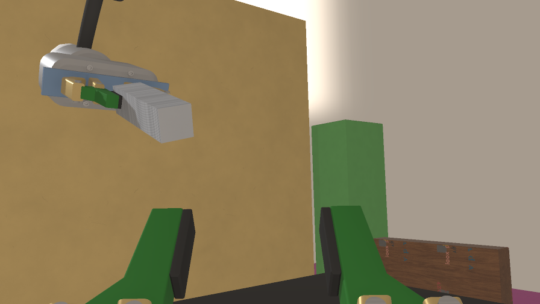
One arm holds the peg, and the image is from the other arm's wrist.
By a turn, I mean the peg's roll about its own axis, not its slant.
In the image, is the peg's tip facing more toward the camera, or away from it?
toward
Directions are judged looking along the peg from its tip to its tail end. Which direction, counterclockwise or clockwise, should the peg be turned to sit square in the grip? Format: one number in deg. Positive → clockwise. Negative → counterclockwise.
+14
